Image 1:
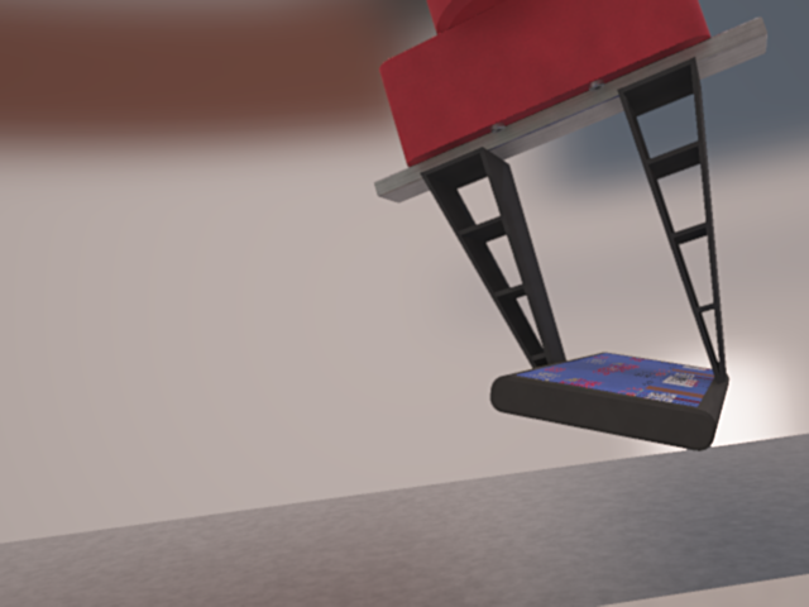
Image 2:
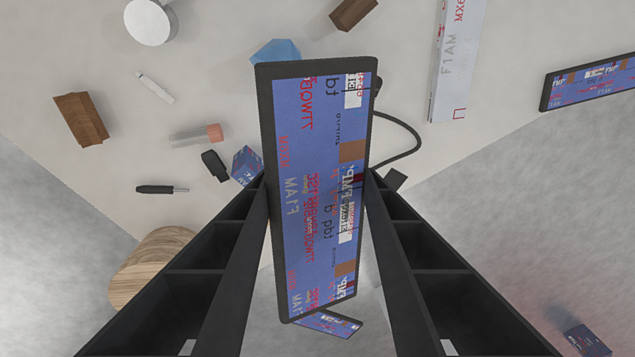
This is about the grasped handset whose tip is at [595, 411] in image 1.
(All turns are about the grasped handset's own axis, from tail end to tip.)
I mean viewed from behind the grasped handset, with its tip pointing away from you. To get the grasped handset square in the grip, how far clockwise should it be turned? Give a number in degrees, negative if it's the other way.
25
